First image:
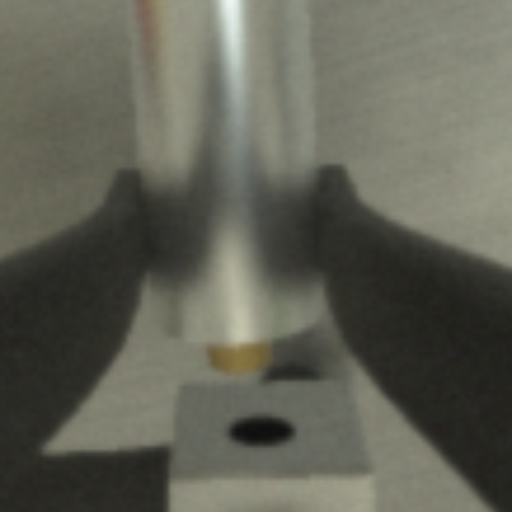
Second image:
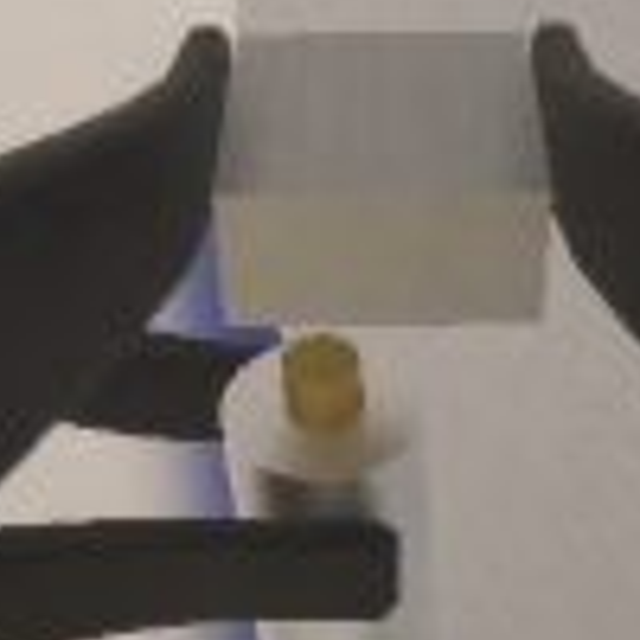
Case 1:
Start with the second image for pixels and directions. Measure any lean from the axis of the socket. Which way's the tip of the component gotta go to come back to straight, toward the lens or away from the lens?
Toward
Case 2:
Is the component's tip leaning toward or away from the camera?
It's leaning away from the camera.
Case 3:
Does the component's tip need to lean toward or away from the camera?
It needs to lean toward the camera.
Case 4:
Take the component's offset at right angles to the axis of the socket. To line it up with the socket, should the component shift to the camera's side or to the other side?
the other side
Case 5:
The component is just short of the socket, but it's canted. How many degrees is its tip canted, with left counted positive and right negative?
+3°
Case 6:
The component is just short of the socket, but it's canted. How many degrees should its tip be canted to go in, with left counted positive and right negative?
-3°
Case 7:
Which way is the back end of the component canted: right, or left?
It's canted right.
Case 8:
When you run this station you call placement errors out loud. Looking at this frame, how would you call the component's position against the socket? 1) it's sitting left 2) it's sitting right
1
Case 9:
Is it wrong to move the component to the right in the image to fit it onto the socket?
No
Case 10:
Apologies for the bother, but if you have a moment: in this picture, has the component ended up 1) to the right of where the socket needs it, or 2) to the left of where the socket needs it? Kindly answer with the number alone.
2
